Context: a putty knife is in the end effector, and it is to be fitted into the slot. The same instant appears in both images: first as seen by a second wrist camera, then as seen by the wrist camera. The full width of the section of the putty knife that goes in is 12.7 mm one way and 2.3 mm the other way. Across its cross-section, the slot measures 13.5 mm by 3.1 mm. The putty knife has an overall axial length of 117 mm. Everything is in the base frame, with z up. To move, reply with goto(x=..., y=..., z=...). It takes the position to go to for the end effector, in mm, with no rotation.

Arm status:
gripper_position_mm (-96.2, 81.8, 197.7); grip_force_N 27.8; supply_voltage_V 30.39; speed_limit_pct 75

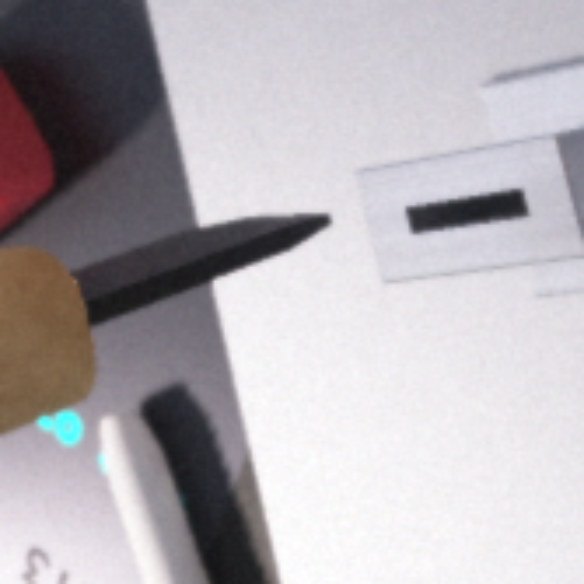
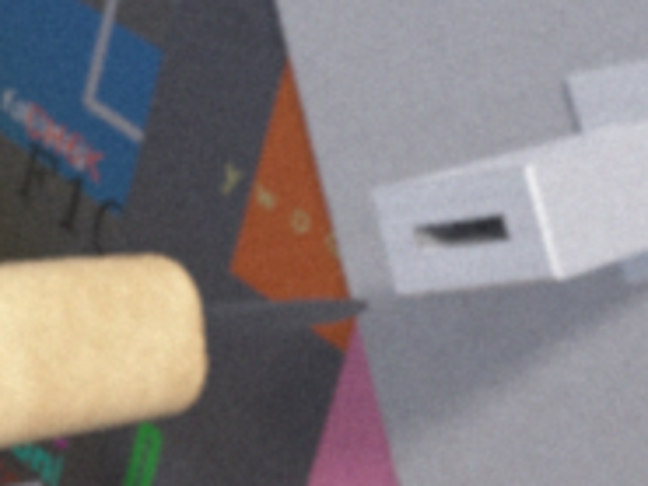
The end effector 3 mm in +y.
goto(x=-96.2, y=84.8, z=197.7)
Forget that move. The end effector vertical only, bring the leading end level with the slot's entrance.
goto(x=-96.2, y=81.8, z=167.8)
